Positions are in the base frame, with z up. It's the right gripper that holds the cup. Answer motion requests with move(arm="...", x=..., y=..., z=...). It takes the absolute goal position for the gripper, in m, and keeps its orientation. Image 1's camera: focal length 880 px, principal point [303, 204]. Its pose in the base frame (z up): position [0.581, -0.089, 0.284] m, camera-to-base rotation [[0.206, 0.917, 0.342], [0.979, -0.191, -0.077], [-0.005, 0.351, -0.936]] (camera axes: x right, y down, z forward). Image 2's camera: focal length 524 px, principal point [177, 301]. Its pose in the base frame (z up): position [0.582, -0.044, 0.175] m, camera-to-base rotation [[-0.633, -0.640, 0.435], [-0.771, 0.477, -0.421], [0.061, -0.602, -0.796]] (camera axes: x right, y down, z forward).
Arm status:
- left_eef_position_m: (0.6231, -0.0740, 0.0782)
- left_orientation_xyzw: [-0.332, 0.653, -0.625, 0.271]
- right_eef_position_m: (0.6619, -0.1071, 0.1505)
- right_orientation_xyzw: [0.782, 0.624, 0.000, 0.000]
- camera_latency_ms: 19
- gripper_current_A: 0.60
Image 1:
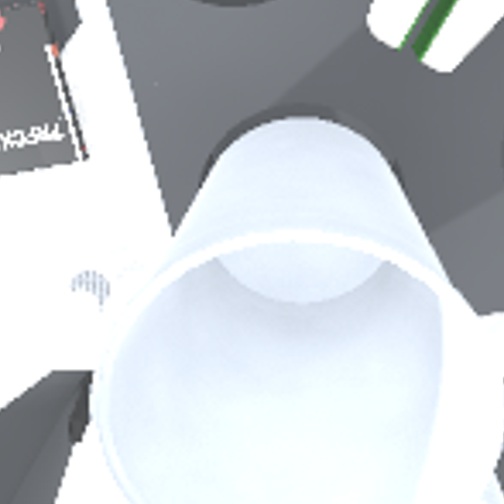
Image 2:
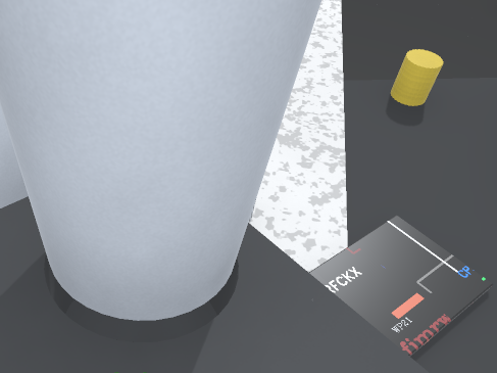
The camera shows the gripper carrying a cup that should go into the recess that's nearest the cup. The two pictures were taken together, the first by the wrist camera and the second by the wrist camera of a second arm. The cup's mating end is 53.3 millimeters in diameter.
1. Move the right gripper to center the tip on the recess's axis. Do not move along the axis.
move(arm="right", x=0.6619, y=-0.1071, z=0.1505)
